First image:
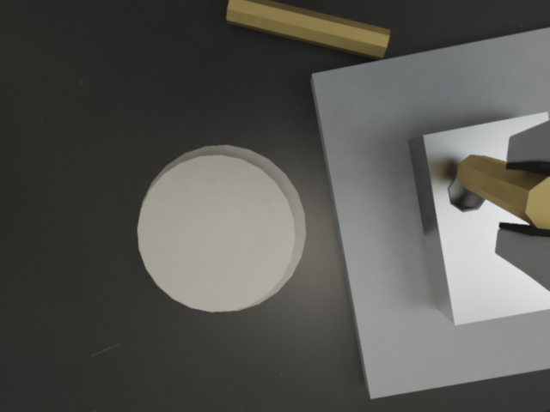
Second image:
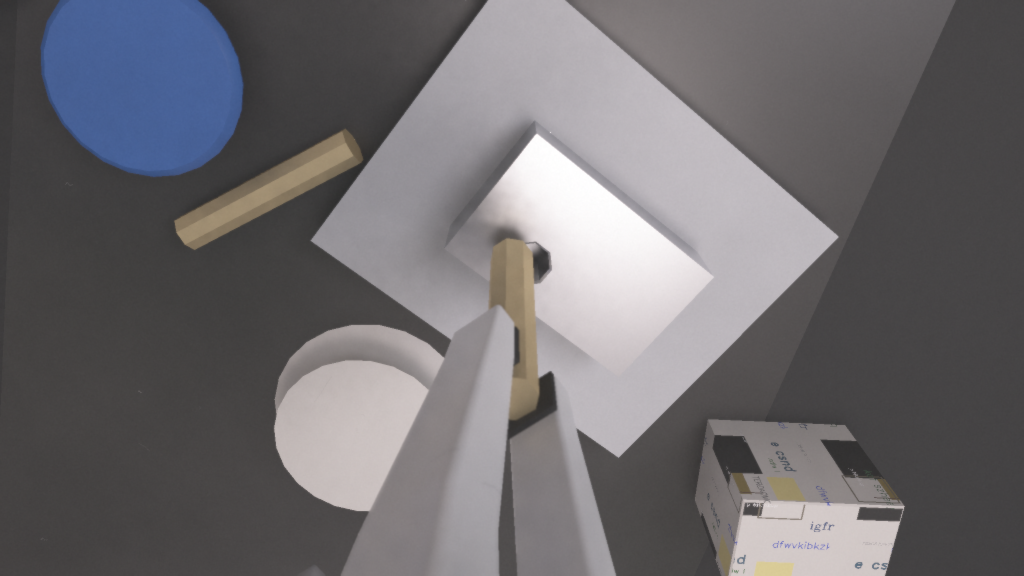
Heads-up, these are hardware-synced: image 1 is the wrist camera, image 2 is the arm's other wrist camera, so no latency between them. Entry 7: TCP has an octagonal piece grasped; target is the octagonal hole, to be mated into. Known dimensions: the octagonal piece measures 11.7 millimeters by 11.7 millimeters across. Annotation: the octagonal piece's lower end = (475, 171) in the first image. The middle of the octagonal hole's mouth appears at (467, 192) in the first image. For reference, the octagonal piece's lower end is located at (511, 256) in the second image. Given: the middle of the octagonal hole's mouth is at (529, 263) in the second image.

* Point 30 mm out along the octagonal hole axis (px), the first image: (502, 195)
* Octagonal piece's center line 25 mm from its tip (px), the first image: (496, 180)
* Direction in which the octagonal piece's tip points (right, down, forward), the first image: [0.12, -0.18, 0.98]
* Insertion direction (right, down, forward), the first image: [0.02, -0.07, 1.00]
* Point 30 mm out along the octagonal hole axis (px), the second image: (531, 301)
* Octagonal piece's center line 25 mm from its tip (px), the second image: (511, 300)
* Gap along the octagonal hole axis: 8.5 mm
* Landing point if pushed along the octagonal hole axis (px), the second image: (511, 247)
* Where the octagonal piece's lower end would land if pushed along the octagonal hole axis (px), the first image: (466, 172)
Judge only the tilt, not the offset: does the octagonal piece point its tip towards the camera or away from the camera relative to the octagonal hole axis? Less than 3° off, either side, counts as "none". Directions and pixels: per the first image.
Away
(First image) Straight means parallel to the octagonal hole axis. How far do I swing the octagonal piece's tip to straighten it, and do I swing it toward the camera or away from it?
5°, toward the camera
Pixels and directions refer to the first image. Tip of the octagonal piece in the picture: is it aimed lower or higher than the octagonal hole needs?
higher
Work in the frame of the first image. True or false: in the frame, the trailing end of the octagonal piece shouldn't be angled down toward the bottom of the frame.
True
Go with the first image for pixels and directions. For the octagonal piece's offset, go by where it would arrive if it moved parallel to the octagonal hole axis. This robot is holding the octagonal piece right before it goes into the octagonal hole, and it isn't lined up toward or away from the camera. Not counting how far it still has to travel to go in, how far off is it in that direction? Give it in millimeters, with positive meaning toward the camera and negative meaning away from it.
+1.0 mm
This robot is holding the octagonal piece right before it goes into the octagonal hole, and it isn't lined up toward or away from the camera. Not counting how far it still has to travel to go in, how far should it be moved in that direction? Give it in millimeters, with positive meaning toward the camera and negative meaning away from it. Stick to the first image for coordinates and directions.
-1.0 mm
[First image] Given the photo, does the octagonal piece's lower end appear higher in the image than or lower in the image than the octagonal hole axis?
Higher
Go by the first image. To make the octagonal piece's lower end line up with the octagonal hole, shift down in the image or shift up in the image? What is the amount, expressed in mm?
7.4 mm down
